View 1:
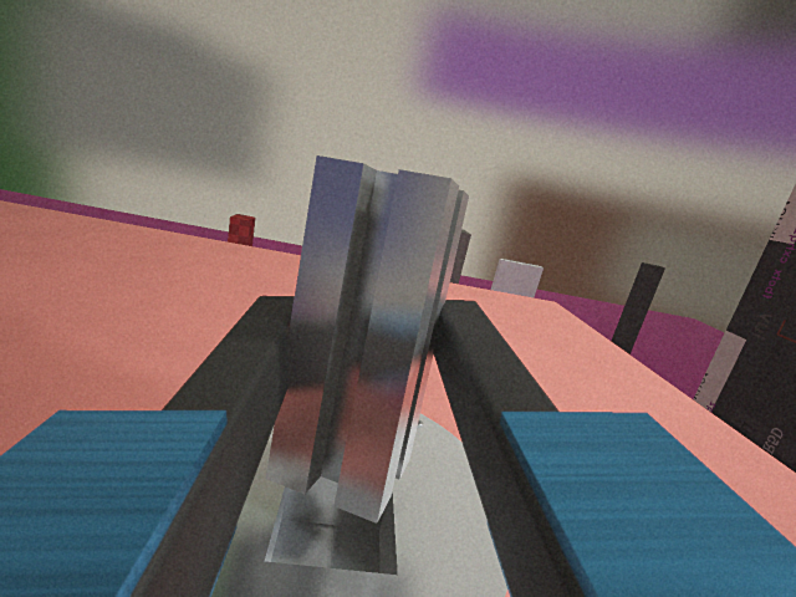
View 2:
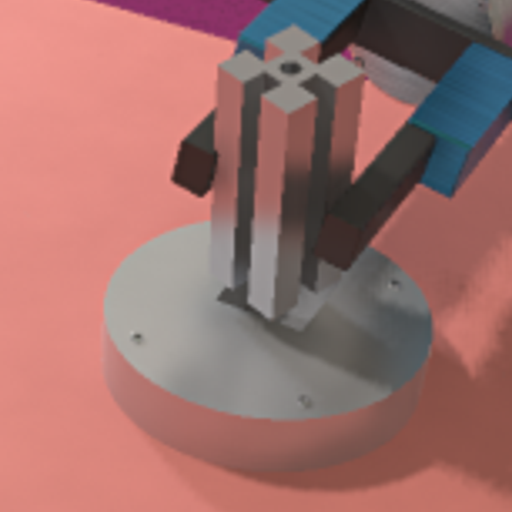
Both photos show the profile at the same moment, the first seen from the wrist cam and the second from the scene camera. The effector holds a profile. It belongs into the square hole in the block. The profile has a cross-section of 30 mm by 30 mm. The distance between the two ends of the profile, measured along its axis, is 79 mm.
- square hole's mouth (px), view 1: (337, 514)
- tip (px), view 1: (344, 468)
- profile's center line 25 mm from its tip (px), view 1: (360, 384)
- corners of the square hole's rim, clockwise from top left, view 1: (290, 466), (391, 480), (397, 575), (264, 561)
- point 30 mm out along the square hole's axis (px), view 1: (357, 419)
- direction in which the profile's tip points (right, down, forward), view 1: [-0.20, 0.96, 0.18]
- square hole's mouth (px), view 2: (278, 290)
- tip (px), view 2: (274, 275)
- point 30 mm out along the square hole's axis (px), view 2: (289, 213)
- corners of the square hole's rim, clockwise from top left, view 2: (256, 252), (341, 281), (301, 331), (214, 299)
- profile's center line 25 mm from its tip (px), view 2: (279, 214)
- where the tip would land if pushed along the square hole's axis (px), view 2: (271, 300)
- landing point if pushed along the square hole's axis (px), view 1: (338, 497)
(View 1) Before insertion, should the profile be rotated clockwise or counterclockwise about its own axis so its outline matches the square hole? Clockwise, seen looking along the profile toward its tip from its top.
counterclockwise
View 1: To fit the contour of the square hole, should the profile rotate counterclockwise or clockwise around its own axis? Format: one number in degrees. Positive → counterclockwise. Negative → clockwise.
21
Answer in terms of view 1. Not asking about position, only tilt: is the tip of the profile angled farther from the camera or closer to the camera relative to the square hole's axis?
closer
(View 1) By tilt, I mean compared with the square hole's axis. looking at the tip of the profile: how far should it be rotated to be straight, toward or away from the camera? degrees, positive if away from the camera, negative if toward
+7°
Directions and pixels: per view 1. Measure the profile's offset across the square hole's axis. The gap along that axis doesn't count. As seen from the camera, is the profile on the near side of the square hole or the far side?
far
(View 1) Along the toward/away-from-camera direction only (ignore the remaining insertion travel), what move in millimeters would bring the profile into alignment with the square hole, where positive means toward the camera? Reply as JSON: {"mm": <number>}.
{"mm": 6.0}
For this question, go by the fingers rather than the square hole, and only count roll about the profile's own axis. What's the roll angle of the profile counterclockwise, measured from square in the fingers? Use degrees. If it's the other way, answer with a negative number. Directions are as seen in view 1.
-20
